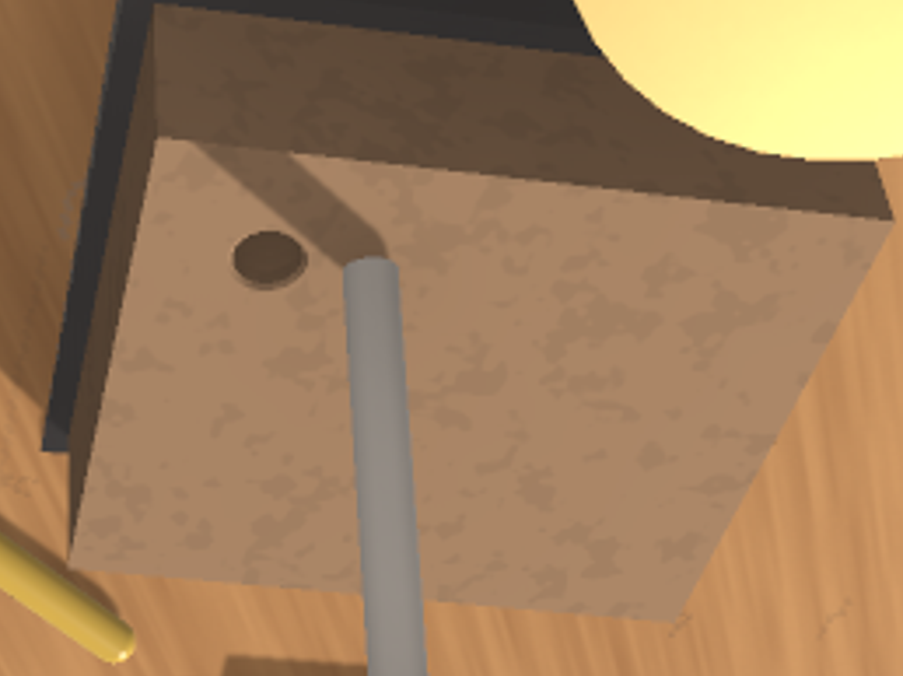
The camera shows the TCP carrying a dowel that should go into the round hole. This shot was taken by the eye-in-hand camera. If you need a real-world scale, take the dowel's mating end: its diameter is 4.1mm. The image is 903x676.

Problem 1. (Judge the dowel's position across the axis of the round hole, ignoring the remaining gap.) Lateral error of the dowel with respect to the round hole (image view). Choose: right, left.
Right
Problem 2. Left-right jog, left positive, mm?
7.4 mm
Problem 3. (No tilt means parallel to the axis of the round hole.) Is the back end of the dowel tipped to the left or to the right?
left
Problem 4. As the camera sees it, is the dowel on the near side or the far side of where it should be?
the far side
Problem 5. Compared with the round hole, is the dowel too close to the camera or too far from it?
Too far
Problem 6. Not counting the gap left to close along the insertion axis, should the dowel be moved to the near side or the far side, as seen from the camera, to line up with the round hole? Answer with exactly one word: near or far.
near
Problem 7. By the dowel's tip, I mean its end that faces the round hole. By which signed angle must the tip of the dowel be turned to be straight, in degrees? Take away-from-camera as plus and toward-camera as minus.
+20.3°
